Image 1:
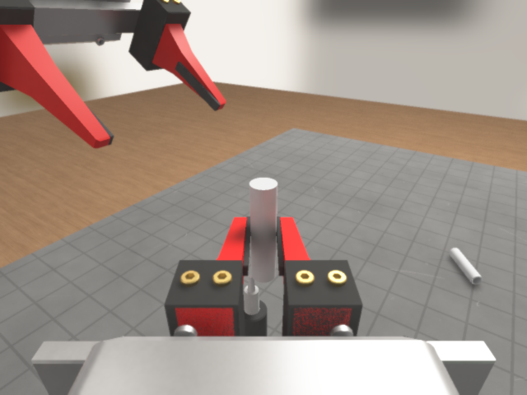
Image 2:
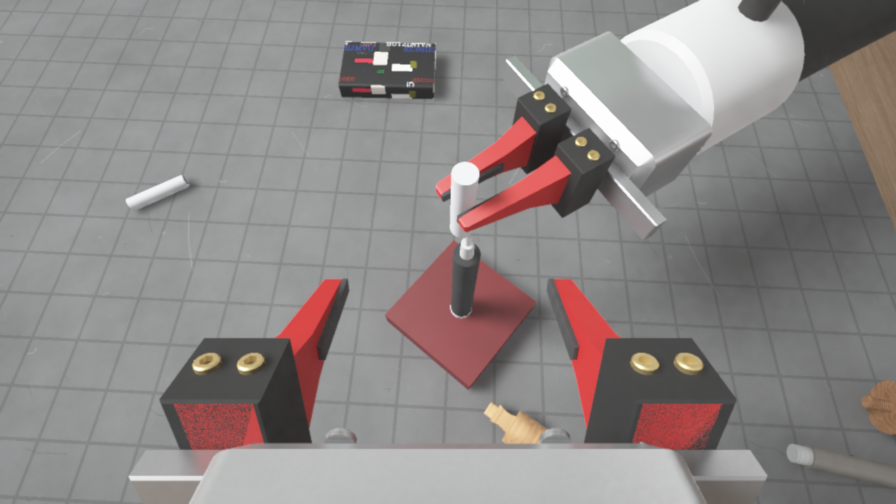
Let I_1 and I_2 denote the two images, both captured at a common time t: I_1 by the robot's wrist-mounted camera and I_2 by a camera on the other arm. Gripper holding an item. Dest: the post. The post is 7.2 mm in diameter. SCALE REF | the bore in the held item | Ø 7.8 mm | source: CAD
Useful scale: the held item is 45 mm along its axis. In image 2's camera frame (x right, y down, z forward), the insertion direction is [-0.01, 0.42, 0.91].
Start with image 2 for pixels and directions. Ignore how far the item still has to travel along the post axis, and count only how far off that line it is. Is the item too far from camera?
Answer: Yes
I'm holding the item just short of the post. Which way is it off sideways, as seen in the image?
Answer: Left.
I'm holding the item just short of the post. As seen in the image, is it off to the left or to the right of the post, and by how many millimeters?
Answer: To the left, 3.8 mm
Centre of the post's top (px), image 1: (251, 276)
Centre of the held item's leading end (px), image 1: (263, 274)
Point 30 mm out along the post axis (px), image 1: (249, 218)
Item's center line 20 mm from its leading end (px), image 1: (263, 237)
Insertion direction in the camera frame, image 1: [0.00, 0.88, 0.47]
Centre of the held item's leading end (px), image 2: (461, 227)
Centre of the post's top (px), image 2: (468, 235)
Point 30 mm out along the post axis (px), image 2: (472, 203)
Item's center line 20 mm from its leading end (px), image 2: (462, 206)
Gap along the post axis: 0.2 mm
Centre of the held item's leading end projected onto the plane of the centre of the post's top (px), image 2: (461, 228)
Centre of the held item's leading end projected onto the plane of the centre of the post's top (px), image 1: (263, 275)
